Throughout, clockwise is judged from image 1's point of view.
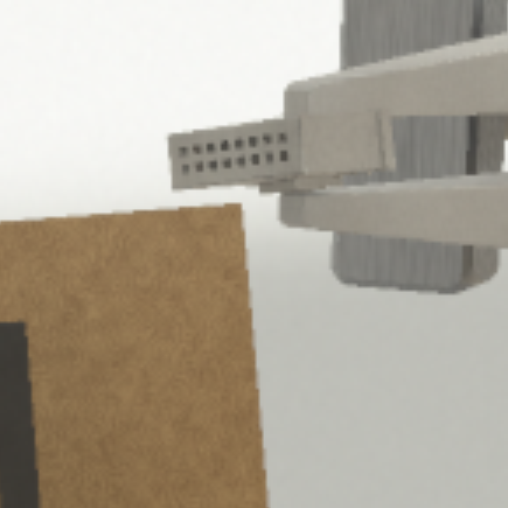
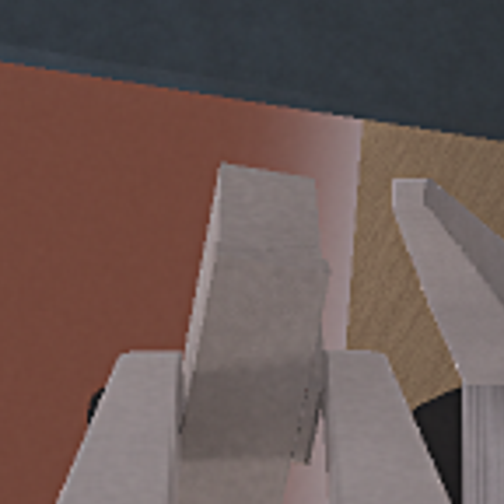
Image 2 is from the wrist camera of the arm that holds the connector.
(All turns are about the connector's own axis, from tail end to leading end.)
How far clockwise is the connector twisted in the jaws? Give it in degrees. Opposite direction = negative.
-11
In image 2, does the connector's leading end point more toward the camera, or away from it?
Away
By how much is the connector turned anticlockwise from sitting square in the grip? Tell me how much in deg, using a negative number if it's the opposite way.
11
